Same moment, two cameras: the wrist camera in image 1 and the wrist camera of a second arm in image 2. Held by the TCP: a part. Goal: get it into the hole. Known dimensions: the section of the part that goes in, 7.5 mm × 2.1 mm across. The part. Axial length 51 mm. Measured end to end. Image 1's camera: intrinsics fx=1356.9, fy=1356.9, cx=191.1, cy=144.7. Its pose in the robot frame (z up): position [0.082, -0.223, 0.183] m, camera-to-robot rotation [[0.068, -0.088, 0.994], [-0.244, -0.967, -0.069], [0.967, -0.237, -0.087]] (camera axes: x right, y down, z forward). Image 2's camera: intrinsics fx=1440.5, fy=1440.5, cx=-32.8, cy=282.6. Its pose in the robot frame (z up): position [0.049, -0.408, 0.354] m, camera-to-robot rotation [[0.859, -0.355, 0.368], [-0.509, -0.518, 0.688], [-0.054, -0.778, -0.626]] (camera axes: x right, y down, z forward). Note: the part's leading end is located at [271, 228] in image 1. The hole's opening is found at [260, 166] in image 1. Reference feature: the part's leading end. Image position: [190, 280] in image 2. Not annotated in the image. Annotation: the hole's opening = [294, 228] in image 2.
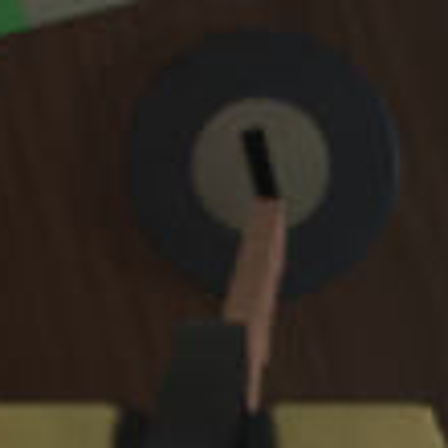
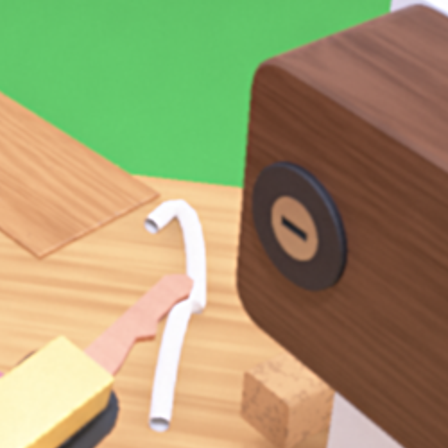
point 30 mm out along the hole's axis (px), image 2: [174, 281]
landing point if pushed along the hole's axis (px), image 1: [274, 186]
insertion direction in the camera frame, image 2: [0.86, -0.36, 0.37]
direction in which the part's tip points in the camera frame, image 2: [0.69, -0.58, 0.43]
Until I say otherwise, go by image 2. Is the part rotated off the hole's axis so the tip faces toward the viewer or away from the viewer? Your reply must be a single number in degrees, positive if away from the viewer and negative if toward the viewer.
4
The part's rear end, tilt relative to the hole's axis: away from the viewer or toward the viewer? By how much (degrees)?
toward, 4°
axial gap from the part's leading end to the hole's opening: 28 mm
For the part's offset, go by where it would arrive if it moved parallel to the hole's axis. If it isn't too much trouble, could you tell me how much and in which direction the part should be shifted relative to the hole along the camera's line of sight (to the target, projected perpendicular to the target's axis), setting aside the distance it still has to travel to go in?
2 mm away from the camera
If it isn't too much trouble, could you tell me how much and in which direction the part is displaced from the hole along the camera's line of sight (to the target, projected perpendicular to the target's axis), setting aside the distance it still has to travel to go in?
2 mm toward the camera
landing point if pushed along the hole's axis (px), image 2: [301, 230]
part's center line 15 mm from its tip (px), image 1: [251, 318]
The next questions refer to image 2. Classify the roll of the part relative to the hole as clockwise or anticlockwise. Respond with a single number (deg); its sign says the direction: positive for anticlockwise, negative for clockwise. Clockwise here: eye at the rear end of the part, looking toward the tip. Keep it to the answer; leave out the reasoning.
-15
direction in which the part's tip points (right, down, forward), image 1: [0.15, -0.36, 0.92]
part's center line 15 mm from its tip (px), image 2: [140, 326]
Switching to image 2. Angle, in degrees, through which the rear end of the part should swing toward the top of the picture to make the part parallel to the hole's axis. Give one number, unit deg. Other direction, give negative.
16
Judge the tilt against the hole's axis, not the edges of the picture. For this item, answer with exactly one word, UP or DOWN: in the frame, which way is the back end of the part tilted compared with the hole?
DOWN
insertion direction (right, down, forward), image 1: [0.07, -0.09, 0.99]
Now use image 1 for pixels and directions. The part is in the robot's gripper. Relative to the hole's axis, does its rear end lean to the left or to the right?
left
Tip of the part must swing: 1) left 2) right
1
